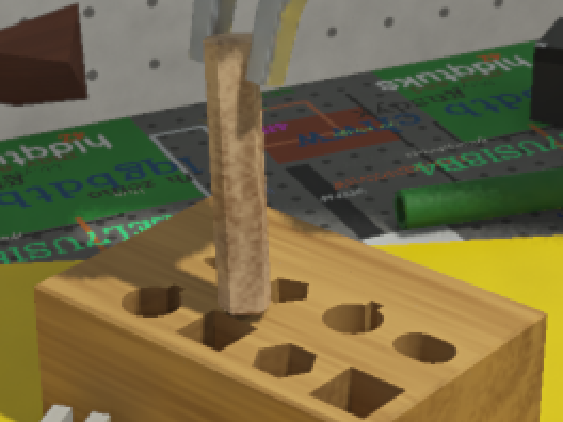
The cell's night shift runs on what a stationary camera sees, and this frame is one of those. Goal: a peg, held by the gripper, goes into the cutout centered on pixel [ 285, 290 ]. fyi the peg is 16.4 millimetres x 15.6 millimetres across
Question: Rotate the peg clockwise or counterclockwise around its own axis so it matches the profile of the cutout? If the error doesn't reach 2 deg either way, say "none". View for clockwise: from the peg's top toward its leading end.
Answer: Counterclockwise
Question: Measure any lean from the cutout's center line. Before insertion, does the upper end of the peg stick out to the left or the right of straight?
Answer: left
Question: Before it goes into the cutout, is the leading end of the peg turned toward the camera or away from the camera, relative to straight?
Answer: toward
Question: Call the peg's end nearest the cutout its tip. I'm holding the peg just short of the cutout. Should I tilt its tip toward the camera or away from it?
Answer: Away from the camera.
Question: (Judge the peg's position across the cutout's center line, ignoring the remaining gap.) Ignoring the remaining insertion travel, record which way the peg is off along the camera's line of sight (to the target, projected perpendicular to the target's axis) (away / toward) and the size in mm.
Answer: Toward, 14.7 mm
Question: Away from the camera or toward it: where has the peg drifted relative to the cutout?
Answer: Toward it
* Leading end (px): [245, 309]
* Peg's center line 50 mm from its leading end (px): [237, 149]
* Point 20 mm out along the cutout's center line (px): [285, 234]
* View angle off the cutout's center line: 61 deg
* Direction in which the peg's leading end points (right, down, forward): [0.06, 0.96, 0.28]
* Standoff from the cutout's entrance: 1.7 mm
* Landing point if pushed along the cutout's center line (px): [245, 314]
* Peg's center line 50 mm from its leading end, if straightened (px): [243, 161]
